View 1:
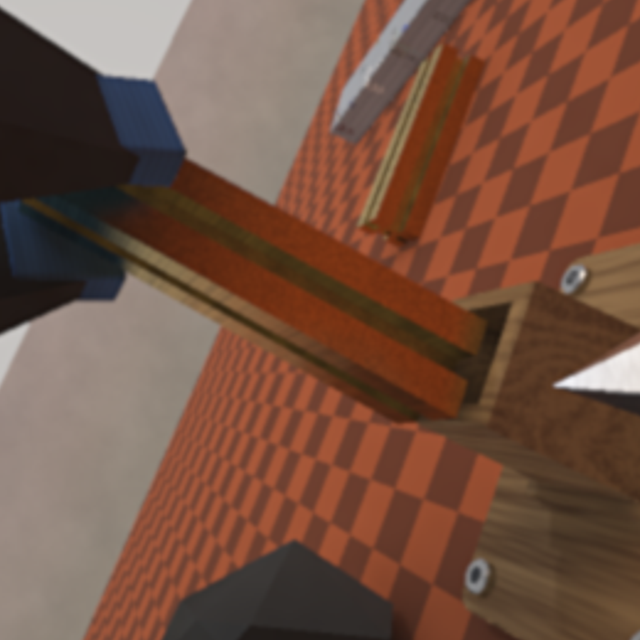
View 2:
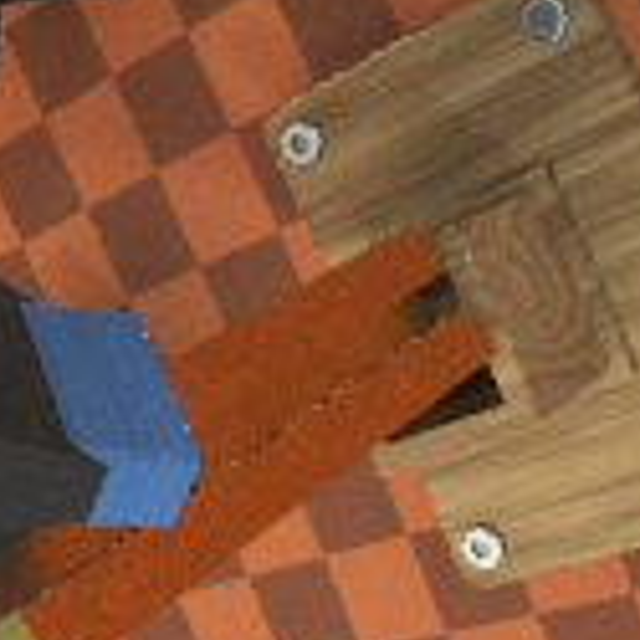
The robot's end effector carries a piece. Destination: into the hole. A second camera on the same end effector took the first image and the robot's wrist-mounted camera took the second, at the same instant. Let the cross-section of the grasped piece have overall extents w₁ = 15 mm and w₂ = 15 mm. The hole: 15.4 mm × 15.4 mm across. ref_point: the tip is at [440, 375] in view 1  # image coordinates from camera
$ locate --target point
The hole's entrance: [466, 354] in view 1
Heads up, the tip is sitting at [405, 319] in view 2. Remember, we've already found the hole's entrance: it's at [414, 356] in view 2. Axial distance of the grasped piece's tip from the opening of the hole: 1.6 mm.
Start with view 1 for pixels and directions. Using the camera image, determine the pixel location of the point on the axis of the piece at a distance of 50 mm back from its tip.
[142, 210]
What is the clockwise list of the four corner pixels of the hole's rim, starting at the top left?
[455, 312], [513, 300], [478, 405], [423, 402]
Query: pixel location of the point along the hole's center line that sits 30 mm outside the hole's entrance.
[275, 264]
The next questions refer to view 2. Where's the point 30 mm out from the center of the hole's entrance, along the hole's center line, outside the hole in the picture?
[257, 447]
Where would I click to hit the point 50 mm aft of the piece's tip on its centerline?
[97, 521]
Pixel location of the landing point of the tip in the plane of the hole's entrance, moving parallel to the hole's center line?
[412, 315]
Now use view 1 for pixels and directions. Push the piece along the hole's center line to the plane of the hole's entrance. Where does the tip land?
[451, 380]
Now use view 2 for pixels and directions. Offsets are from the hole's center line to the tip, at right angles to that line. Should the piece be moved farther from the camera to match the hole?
Yes
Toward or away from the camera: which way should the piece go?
Away from the camera
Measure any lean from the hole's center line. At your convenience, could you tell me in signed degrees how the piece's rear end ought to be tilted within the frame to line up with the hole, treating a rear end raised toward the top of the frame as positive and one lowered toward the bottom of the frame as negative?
+3°
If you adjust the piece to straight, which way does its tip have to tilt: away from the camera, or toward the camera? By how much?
Away from the camera, 2 degrees
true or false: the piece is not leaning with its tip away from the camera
true
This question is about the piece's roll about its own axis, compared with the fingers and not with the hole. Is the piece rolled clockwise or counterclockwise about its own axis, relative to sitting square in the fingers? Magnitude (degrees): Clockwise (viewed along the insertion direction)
Clockwise, 27°
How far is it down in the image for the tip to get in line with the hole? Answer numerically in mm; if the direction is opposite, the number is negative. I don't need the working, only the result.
+3.8
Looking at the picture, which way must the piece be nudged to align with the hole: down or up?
Down
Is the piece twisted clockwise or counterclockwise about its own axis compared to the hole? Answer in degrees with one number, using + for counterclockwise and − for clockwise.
+8
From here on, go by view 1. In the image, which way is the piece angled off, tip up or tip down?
Tip down
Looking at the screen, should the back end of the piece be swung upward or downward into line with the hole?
downward
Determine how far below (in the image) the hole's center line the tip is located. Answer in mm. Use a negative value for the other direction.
+4.3
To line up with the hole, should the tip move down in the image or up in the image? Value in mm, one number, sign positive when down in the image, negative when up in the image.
-4.3
